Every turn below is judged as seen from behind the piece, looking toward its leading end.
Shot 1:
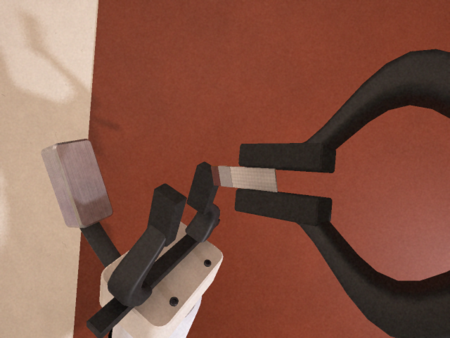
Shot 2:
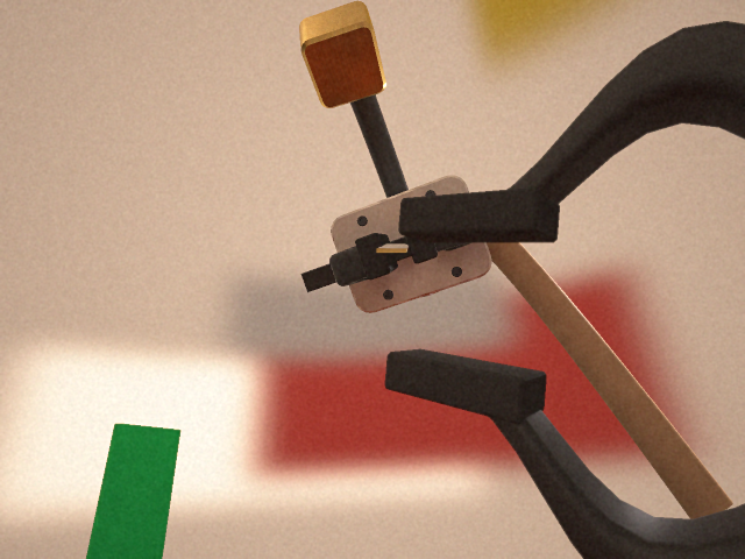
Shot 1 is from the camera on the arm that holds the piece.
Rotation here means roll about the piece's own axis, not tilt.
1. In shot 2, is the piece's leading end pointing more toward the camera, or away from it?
toward

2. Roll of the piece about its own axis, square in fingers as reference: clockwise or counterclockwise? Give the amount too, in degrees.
counterclockwise, 20°
